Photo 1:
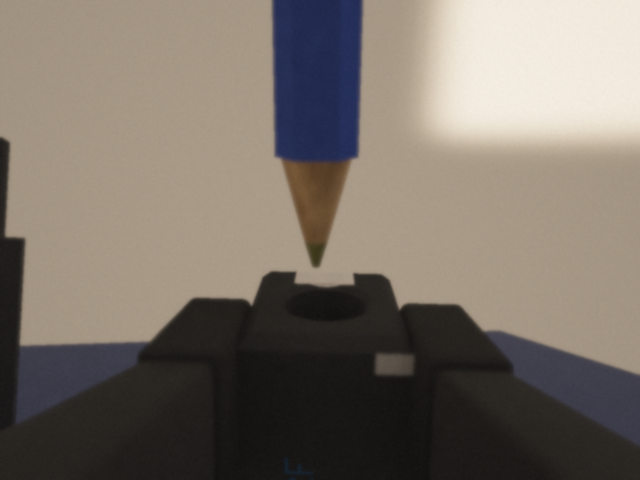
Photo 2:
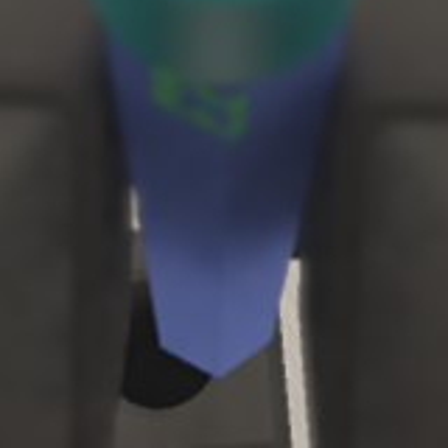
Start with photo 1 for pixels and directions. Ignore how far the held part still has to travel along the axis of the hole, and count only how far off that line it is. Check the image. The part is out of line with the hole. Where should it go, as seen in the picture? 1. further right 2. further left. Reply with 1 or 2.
1
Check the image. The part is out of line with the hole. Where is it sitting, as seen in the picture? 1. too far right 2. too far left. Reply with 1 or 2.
2
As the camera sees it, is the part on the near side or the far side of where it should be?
the near side
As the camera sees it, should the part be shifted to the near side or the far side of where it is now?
the far side
